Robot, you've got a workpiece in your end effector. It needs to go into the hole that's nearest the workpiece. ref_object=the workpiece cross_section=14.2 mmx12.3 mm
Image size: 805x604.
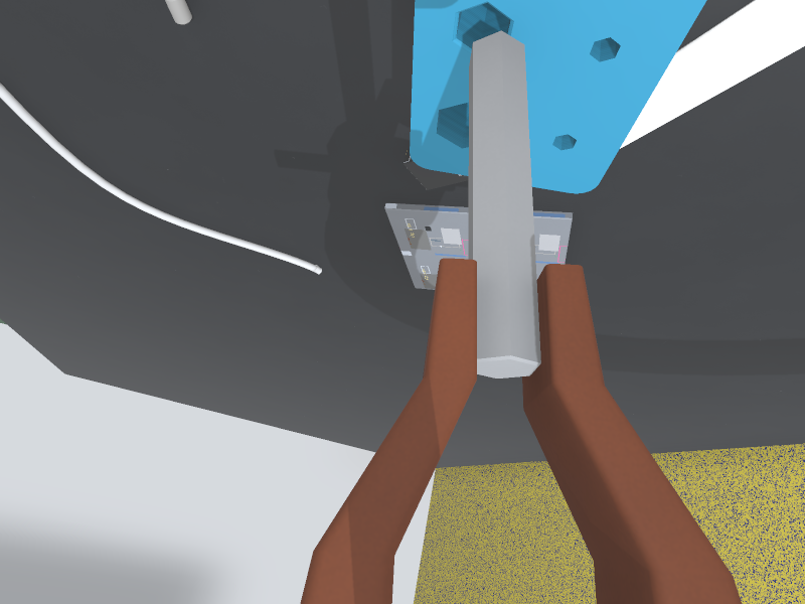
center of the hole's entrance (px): (482, 31)
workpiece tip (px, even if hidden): (496, 54)
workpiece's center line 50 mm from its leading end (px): (500, 231)
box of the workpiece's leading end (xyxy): [471, 32, 521, 74]
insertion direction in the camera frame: [0.19, -0.90, 0.39]
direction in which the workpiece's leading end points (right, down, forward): [0.05, -0.92, 0.39]
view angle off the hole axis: 39°
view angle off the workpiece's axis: 42°
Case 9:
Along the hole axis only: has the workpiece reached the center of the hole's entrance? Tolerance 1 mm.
no
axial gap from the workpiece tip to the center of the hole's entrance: 6.8 mm
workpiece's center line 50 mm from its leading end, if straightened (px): (466, 227)
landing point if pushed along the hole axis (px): (499, 34)
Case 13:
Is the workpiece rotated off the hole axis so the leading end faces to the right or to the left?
left
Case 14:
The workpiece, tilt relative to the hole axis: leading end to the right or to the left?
left
